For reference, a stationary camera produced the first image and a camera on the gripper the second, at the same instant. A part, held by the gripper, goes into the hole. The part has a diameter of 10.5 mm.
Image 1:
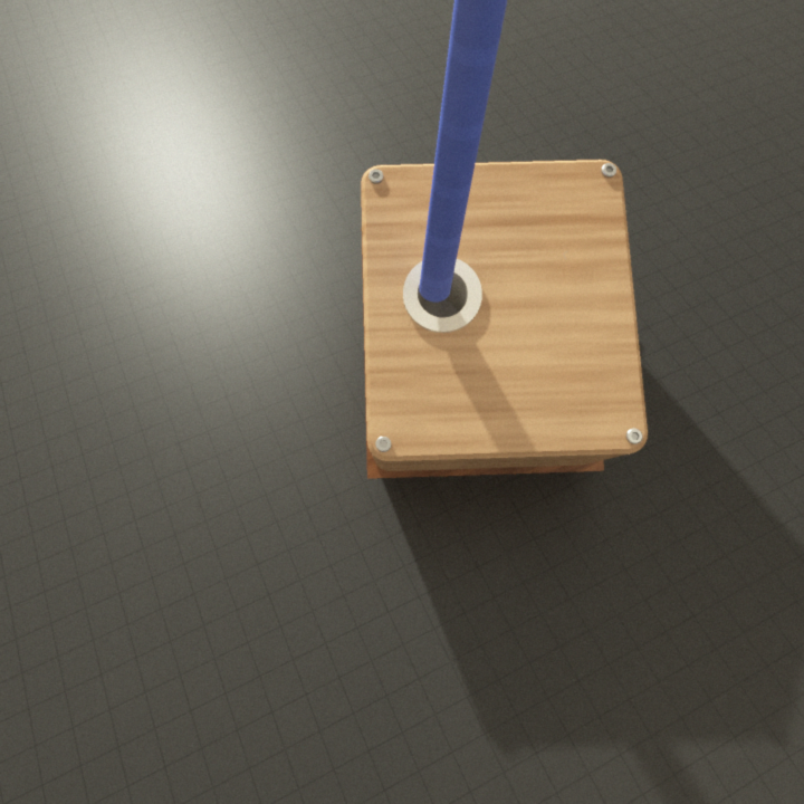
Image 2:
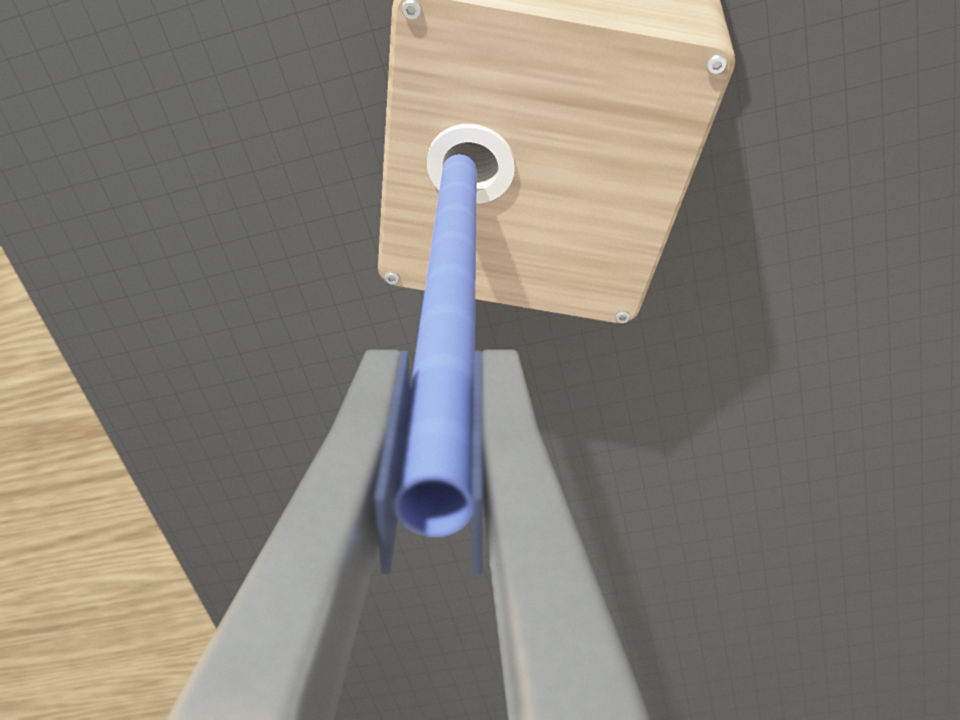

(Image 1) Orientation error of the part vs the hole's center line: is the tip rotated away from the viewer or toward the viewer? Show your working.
Tip at (434, 289)
50 mm back along its center line: (453, 172)
If it were straight, that would be at (446, 222)
The difference has a component of 54.1 px away from the viewer
At about 3.56 px/mm, that's 54.1 / 3.56 = 15.2 mm
Its tail end leans asin(15.2 / 50) = 18° that way, so its tip points toward the viewer
Answer: Toward
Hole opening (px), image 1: (442, 293)
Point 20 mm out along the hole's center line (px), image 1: (447, 271)
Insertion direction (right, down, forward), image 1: [-0.01, 0.17, 0.99]
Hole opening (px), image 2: (470, 167)
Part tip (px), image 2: (459, 171)
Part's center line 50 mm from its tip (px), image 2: (455, 230)
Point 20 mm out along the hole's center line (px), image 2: (463, 205)
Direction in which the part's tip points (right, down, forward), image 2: [0.00, -0.49, 0.87]
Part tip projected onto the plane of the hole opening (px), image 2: (461, 164)
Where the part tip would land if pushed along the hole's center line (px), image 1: (434, 293)
